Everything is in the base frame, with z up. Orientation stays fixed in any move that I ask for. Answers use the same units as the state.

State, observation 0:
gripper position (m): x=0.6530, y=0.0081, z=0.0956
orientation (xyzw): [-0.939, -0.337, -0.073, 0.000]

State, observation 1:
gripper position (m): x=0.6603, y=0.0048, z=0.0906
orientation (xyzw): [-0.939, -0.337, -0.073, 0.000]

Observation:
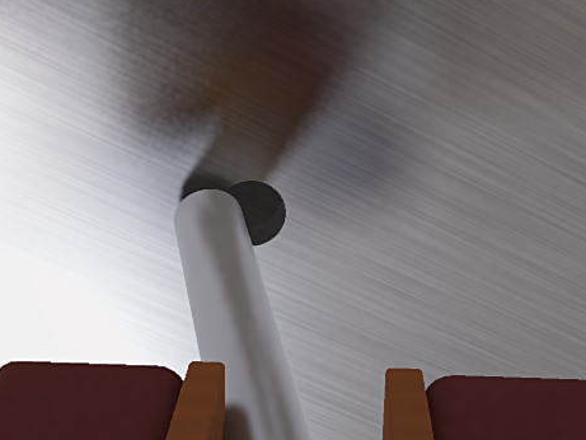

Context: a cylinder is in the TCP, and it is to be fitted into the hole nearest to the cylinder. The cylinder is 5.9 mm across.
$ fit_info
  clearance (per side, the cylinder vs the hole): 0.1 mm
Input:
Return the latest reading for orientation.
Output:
[-0.939, -0.337, -0.073, 0.000]

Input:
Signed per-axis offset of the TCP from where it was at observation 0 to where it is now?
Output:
x=0.0073, y=-0.0033, z=-0.0050

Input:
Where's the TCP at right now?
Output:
x=0.6603, y=0.0048, z=0.0906
